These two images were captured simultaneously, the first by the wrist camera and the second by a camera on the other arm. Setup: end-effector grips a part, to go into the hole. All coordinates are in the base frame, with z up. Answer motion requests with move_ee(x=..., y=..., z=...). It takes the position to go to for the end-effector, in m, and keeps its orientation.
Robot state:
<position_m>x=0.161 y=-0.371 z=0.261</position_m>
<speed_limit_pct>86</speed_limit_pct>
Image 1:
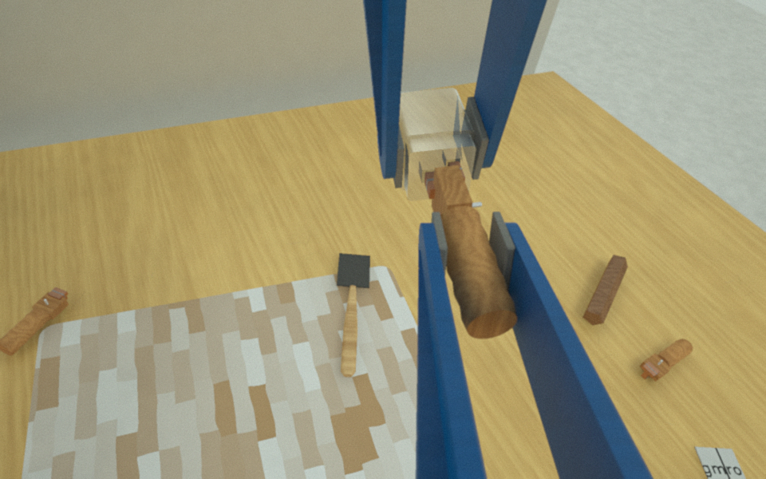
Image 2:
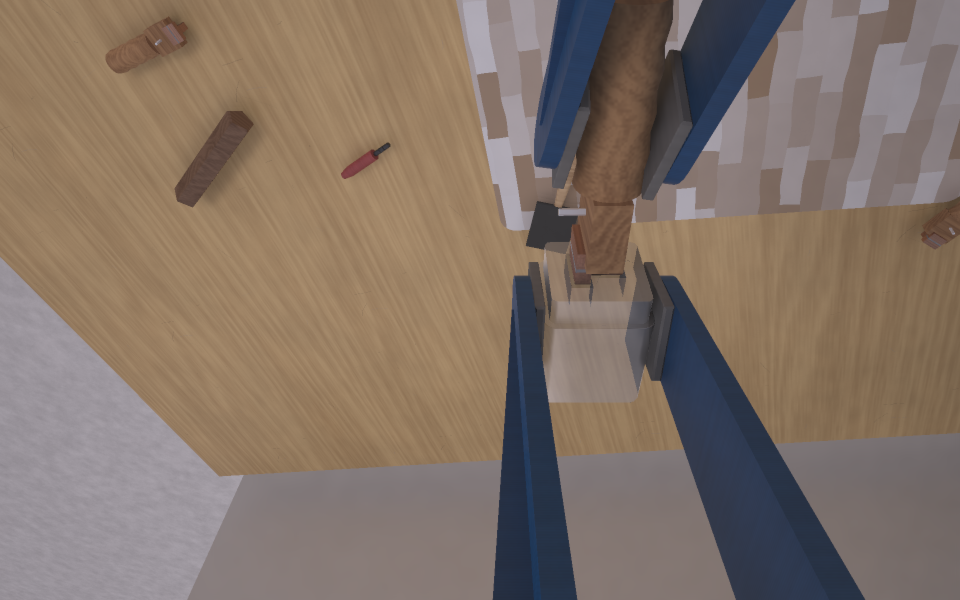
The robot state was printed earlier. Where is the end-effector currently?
x=0.161 y=-0.371 z=0.261
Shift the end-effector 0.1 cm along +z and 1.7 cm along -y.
move_ee(x=0.161, y=-0.388, z=0.262)
